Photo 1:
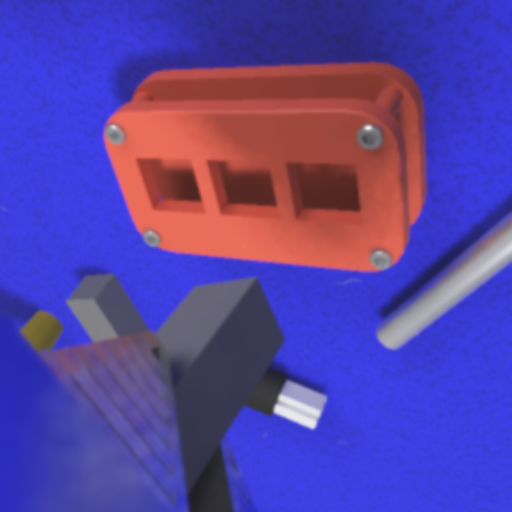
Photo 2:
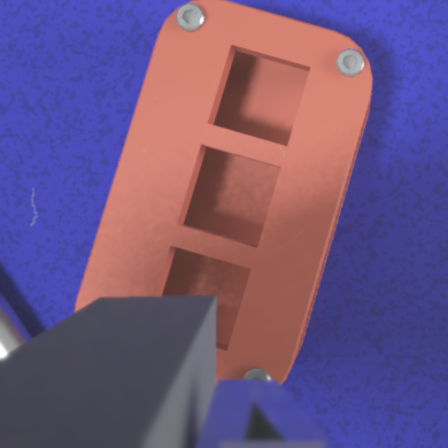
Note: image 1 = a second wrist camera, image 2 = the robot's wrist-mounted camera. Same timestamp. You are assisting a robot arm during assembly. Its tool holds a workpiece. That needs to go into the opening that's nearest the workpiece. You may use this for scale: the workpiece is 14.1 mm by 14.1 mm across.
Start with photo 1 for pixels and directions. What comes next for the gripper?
Tilt the workpiece's tail end 4 deg to the right and 7 deg further from the camera, pivoting on its tip. Turn it 16 deg clockwise, as seen from its tail end. Shift the workpiece 3.1 mm to the right and 5.3 mm further from the camera. Then slide it straight in.

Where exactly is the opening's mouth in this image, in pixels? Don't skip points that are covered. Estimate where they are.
(324, 194)

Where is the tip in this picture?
(240, 311)

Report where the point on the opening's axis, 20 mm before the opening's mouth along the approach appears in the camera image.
(293, 249)

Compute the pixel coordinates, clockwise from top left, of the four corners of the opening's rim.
(285, 162), (355, 164), (362, 225), (296, 220)

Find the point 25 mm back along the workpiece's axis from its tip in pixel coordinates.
(178, 396)

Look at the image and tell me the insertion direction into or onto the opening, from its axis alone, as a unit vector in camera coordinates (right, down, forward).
[0.44, -0.71, 0.55]

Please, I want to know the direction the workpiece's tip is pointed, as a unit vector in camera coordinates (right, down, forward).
[0.48, -0.60, 0.64]

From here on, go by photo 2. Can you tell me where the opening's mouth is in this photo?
(198, 297)

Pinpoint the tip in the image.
(158, 352)

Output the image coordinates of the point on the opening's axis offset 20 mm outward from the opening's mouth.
(169, 311)

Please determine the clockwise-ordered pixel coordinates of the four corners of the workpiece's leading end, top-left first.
(104, 300), (212, 298), (211, 402), (103, 406)

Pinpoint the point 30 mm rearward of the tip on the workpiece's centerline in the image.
(103, 433)

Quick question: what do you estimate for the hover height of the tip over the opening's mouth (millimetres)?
46.0 mm

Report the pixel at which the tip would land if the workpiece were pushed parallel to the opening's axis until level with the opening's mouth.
(228, 307)

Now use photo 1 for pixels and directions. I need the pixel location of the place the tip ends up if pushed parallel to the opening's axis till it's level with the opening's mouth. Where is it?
(321, 171)
